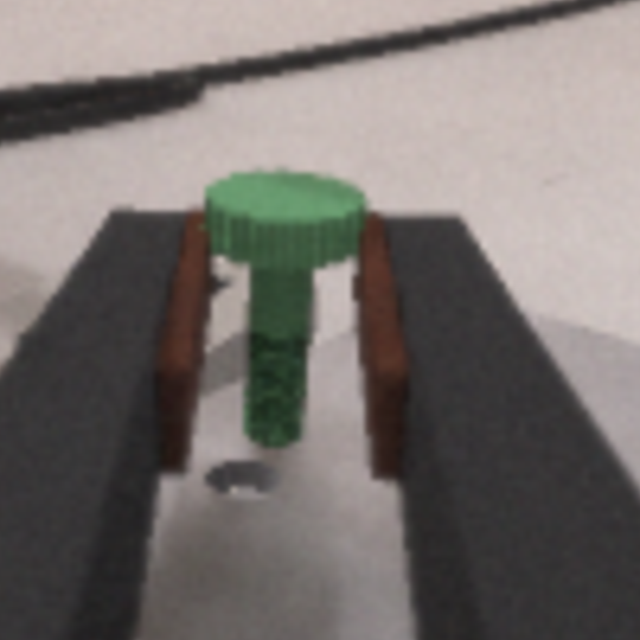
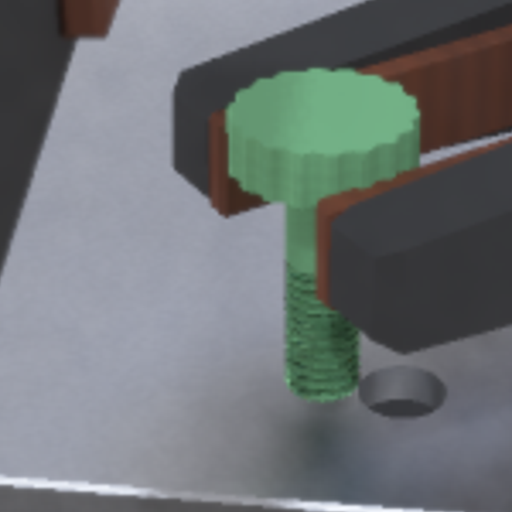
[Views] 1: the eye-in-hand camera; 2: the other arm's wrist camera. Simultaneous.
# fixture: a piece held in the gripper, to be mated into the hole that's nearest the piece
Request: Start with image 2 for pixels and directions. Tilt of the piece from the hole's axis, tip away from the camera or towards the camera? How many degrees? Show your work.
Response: If it were straight, the piece would be seen about 55° from end-on
It's seen about 56° from end-on
Its top leans 56 - 55 = 1° away from the camera, so its tip points towards the camera
So: towards, 1°
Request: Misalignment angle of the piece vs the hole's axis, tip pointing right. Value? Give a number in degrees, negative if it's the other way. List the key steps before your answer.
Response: Tip at (322, 382)
20 mm back along its center line: (323, 155)
If it were straight, that would be at (324, 159)
The difference has a component of 1.0 px left
At about 13.32 px/mm, that's 1.0 / 13.32 = 0.1 mm
Its top leans asin(0.1 / 20) = 0° that way
So: 0
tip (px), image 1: (273, 434)
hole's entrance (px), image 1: (243, 478)
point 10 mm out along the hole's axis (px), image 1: (245, 379)
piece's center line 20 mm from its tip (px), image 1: (283, 235)
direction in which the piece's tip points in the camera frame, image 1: [-0.02, 0.90, 0.44]
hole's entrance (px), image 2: (402, 391)
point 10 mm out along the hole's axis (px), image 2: (405, 284)
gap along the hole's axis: 1.6 mm
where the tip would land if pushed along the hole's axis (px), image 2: (322, 399)
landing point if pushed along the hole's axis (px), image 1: (273, 448)
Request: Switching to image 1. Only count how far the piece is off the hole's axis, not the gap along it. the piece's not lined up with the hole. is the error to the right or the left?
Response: to the right
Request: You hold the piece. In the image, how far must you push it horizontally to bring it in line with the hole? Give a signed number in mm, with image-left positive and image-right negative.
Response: +2.7 mm
